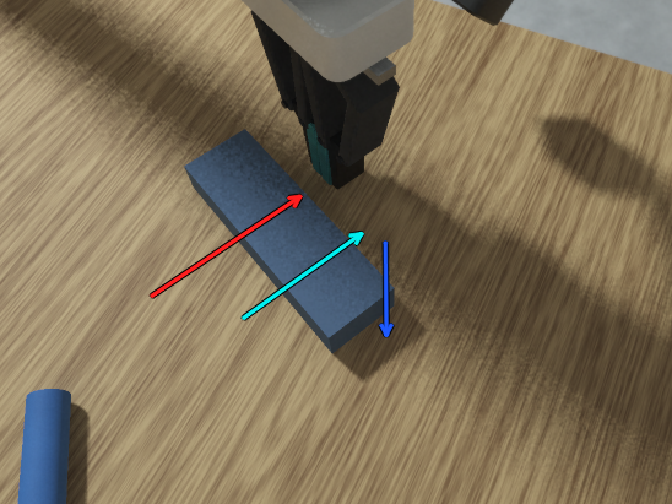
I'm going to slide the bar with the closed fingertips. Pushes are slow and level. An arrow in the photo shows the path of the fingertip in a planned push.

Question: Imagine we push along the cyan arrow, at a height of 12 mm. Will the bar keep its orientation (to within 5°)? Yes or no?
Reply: No

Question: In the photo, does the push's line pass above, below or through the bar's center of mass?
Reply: Below it

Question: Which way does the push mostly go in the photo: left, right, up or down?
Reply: right

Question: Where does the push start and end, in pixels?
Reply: From (243, 317) to (361, 233)
